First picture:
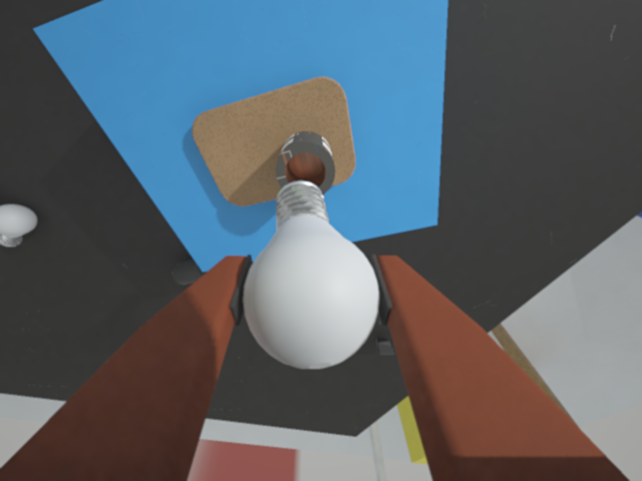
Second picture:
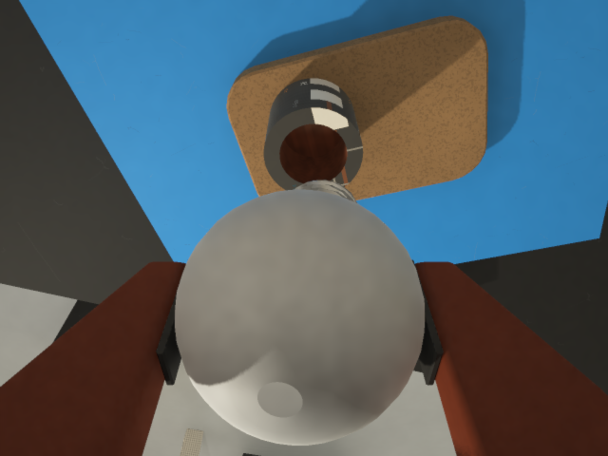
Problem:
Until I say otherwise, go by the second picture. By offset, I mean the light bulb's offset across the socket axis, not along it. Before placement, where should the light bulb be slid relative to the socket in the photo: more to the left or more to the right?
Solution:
It should be slid more to the left.

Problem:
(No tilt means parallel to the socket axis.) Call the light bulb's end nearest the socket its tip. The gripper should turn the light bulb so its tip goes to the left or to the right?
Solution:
So the tip goes to the left.

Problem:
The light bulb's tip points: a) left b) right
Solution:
b

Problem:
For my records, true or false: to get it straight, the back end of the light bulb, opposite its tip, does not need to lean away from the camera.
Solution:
False

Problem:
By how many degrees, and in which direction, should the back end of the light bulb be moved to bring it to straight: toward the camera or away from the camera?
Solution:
15°, away from the camera
